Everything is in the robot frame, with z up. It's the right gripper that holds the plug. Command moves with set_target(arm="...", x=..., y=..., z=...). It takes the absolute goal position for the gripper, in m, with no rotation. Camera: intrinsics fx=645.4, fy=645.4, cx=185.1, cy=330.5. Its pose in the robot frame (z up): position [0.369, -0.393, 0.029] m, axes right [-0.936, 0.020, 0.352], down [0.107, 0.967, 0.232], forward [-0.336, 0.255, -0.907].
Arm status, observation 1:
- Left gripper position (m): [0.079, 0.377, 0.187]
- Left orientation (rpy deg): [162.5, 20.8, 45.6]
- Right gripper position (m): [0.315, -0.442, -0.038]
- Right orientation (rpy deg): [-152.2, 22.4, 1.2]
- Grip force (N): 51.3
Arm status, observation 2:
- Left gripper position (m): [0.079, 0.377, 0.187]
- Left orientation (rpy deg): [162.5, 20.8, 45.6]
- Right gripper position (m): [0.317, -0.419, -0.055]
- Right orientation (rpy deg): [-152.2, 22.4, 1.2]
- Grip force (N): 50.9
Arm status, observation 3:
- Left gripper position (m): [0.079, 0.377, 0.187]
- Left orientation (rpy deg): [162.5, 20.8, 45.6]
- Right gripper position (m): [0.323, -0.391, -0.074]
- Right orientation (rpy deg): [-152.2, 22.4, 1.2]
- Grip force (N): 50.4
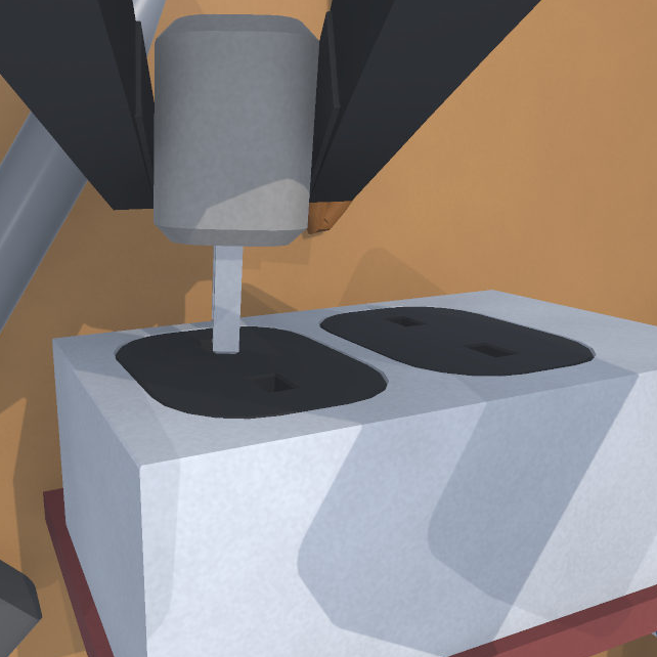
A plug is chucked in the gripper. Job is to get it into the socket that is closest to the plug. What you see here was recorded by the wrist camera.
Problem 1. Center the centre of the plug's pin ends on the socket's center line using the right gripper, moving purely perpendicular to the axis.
set_target(arm="right", x=0.324, y=-0.391, z=-0.064)
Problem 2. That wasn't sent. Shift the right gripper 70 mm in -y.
set_target(arm="right", x=0.323, y=-0.461, z=-0.074)
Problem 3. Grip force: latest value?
50.4 N
